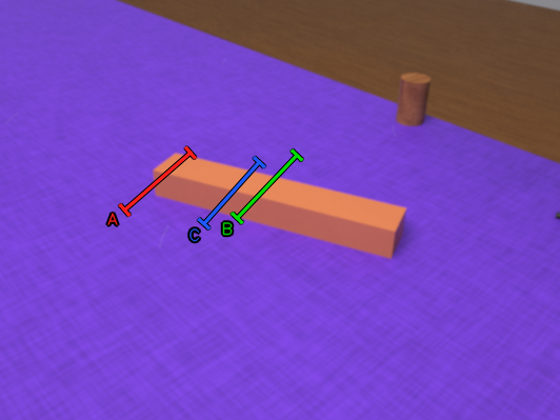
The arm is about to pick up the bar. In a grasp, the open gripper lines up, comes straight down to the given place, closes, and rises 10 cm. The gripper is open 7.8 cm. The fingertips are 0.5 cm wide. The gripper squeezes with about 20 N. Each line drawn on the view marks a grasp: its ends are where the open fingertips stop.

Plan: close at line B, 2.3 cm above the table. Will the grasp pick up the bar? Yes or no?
No
